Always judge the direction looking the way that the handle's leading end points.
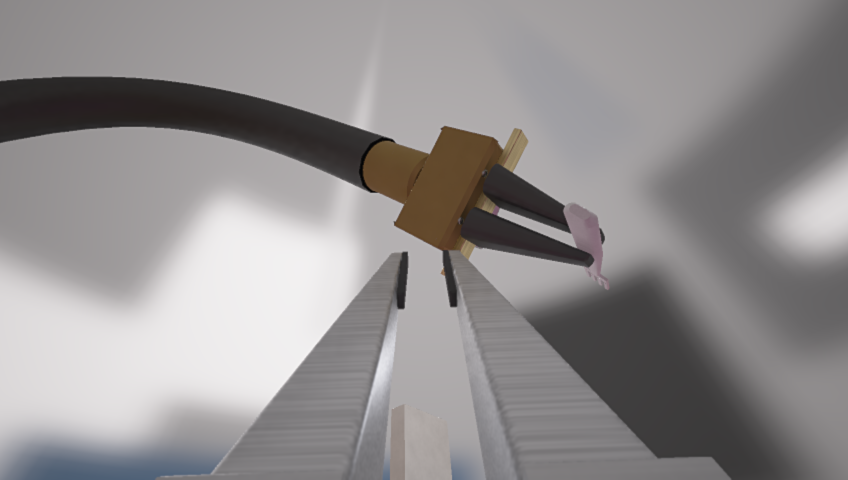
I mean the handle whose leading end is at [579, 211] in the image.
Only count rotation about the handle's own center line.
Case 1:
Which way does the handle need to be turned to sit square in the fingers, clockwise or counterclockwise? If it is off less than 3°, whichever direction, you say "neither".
Clockwise
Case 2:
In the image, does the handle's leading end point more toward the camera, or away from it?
Toward
